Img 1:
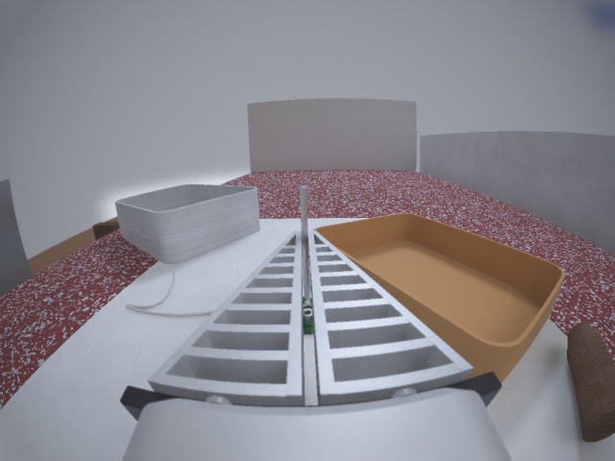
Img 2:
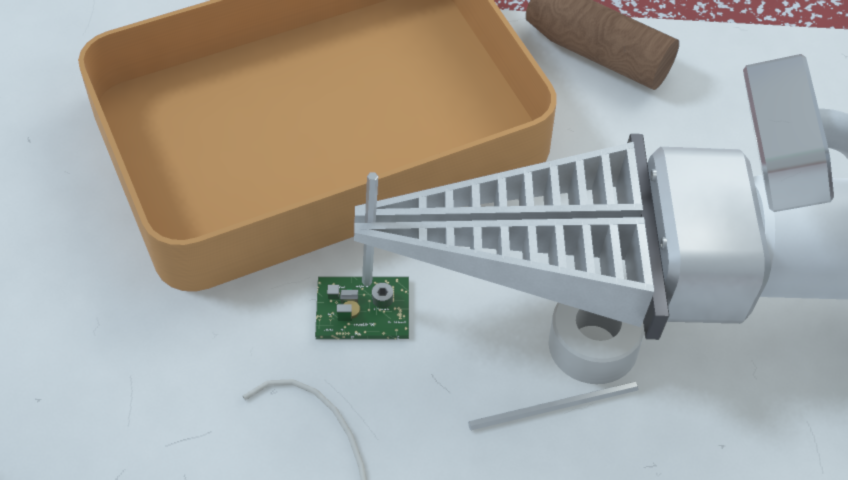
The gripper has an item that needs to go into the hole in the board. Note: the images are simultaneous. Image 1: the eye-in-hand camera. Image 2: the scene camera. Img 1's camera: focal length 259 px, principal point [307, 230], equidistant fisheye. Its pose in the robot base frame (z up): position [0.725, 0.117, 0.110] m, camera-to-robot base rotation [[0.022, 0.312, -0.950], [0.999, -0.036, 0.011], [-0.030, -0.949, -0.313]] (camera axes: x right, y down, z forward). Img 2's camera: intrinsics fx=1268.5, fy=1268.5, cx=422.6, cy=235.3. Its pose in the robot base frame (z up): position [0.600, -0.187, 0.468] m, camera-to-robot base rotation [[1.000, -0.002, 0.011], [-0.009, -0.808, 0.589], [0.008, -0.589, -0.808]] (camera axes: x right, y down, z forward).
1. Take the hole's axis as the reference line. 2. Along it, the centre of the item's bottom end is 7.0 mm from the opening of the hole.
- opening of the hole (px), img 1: [307, 312]
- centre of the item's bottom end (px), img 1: [307, 297]
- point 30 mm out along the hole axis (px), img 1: [306, 271]
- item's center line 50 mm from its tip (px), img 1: [304, 226]
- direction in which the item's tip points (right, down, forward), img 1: [0.03, 0.93, 0.37]
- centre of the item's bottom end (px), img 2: [367, 282]
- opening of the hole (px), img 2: [382, 291]
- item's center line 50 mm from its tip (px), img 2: [370, 212]
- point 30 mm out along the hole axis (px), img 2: [381, 251]
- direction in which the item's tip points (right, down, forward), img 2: [-0.07, 0.59, 0.81]
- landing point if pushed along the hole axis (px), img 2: [367, 291]
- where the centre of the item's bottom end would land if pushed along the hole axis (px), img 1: [307, 306]

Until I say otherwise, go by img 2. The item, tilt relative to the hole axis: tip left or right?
left

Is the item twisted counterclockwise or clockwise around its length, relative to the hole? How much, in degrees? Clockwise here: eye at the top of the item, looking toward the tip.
Can't tell exactly from this view: somewhere between 12.0° clockwise and 16.0° counterclockwise. I'd look again from closer, or from another side.

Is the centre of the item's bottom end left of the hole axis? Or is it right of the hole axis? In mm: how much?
left, 6.5 mm

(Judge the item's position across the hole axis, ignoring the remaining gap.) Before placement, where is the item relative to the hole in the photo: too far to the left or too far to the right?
It's too far to the left.
